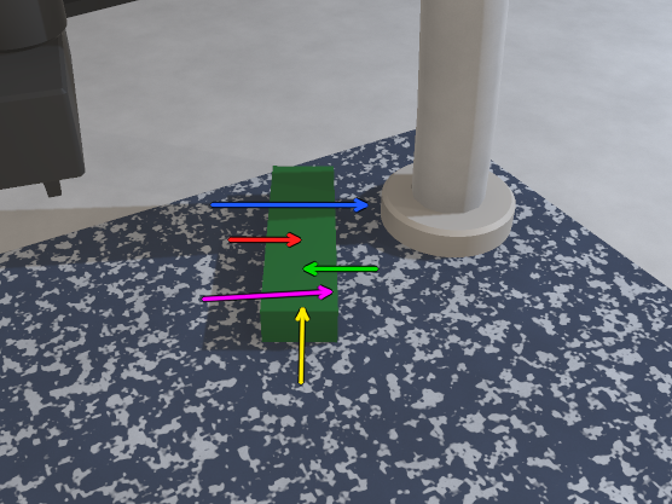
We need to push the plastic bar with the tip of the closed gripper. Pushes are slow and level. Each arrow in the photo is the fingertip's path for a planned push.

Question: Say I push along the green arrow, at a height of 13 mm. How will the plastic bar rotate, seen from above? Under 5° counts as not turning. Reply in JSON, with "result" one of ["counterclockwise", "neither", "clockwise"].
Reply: {"result": "clockwise"}
